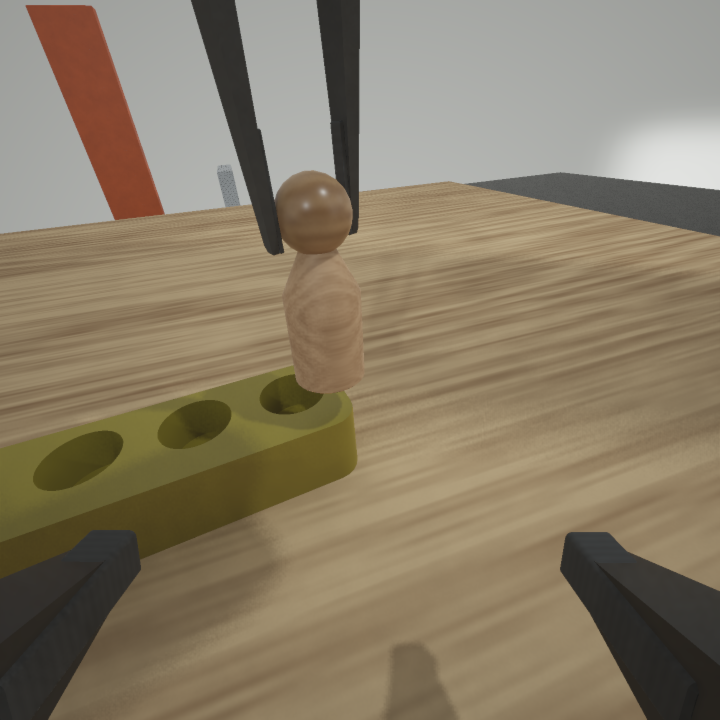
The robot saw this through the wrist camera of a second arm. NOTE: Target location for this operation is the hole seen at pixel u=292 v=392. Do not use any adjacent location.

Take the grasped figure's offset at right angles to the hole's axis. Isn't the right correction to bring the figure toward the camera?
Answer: No
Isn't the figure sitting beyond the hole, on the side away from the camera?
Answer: No
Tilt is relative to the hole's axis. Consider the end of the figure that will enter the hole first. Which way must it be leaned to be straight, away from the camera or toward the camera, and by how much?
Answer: Away from the camera, 2°
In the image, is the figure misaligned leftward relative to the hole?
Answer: No
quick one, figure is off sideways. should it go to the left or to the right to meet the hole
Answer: to the left
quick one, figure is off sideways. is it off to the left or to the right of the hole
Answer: to the right
